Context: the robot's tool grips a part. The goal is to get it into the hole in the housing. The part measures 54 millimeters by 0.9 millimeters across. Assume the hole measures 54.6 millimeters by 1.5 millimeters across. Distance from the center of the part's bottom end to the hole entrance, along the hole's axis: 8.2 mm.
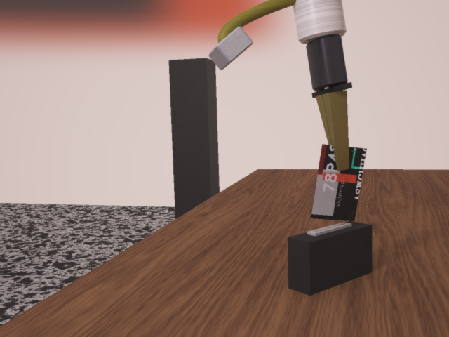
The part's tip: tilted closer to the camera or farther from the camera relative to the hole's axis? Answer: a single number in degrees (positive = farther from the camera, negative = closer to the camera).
1
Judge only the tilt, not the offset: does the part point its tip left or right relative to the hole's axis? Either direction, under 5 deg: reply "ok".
left
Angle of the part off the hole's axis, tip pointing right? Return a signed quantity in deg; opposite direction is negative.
-9
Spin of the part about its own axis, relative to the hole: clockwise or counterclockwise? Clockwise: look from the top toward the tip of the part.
clockwise
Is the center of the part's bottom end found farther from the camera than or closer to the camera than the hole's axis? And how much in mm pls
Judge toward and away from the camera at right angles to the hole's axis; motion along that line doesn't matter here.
Can't tell exactly from this view: somewhere between 13 mm closer and 8 mm farther. A closer look or another angle would help.
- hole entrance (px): [330, 227]
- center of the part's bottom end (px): [332, 219]
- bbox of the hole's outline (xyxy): [314, 223, 344, 231]
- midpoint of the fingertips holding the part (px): [342, 169]
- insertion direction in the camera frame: [0.03, 0.99, 0.12]
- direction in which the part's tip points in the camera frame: [-0.12, 0.98, 0.17]
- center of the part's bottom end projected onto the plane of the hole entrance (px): [332, 226]
